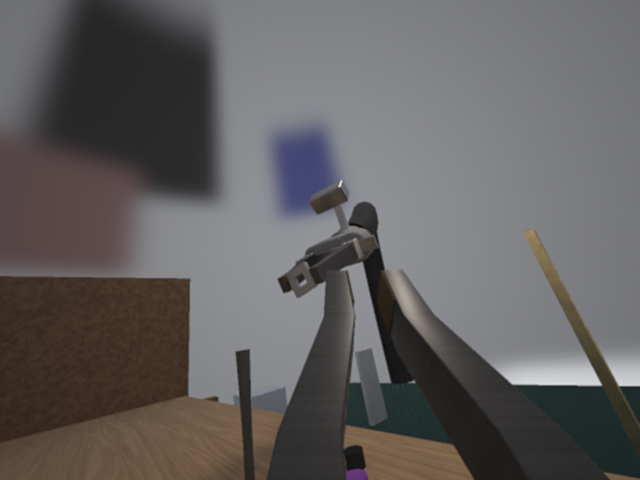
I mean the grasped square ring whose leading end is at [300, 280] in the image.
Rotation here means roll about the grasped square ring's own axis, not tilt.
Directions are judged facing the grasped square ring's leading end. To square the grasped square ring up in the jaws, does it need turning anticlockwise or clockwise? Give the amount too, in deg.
15° clockwise
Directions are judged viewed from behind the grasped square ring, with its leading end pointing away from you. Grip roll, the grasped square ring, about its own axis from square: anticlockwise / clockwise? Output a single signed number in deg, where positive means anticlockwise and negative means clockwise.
-15
